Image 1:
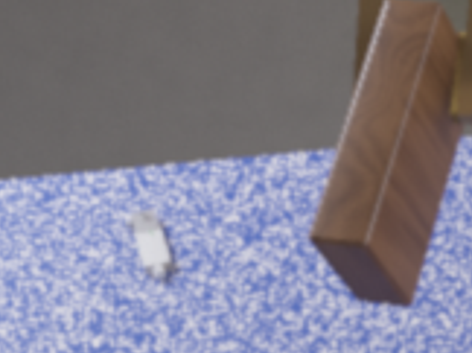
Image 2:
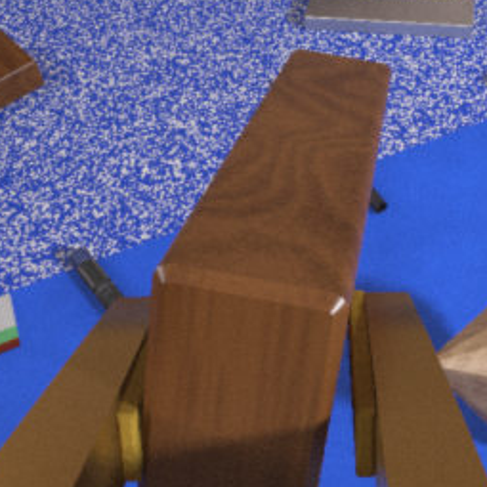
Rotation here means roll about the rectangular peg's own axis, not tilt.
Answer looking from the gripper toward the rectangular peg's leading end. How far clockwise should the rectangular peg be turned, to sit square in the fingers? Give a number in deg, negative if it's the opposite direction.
-8
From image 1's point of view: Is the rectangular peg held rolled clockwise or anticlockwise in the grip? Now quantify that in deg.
8° anticlockwise
